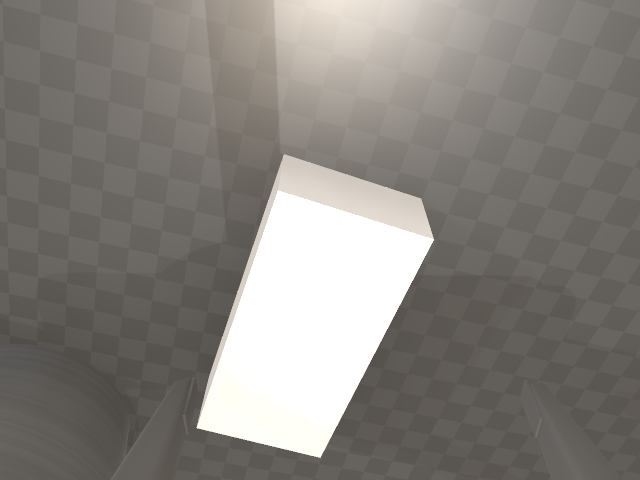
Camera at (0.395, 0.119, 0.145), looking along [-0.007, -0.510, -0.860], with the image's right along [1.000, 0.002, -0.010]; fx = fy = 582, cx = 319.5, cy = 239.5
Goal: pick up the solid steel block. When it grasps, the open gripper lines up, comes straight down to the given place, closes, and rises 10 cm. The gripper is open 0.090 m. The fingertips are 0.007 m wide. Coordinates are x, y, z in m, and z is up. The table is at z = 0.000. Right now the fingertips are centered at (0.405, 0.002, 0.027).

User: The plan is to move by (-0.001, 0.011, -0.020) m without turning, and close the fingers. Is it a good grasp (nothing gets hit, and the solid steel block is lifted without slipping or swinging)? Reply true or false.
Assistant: true

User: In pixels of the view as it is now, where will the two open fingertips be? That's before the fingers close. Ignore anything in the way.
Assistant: (201, 308) and (504, 311)

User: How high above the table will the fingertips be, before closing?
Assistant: 0.007 m

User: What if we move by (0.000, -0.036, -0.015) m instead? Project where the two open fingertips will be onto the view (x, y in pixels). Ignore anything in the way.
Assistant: (217, 433) and (489, 436)

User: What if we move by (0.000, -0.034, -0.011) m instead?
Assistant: (214, 438) and (493, 441)

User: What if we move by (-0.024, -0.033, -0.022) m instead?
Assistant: (149, 408) and (415, 411)
